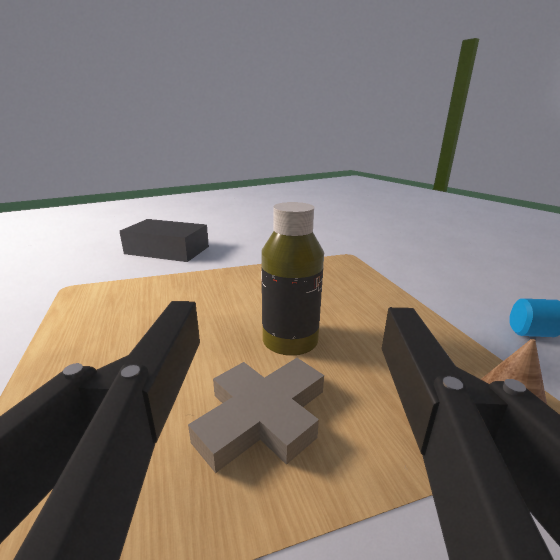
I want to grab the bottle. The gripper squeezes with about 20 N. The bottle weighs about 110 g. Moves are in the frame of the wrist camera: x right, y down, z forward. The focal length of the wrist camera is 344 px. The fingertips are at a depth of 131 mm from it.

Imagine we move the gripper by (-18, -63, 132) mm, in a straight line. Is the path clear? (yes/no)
no

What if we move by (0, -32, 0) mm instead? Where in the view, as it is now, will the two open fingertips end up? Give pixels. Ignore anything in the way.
(198, 239) and (384, 244)

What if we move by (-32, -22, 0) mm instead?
(115, 265) and (300, 270)
